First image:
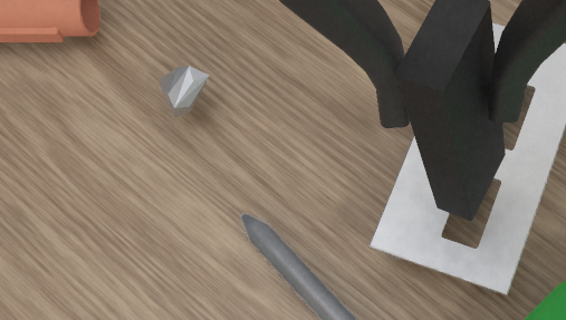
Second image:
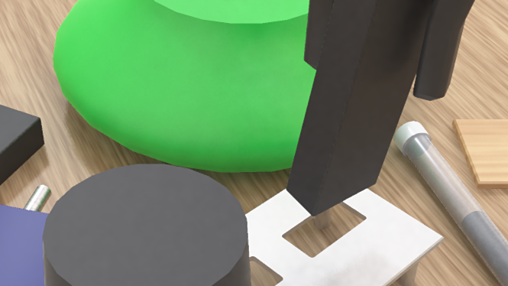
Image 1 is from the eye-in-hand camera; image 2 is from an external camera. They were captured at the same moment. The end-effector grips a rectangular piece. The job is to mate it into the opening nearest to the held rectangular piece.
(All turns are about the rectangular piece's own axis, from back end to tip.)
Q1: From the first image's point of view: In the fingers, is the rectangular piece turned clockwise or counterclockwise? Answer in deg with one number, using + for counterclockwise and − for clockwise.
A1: -28

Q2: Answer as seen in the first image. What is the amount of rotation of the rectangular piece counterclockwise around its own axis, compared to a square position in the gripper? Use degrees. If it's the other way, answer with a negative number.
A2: -28

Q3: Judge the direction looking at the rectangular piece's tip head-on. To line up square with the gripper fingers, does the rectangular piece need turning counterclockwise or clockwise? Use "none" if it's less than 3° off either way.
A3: Clockwise
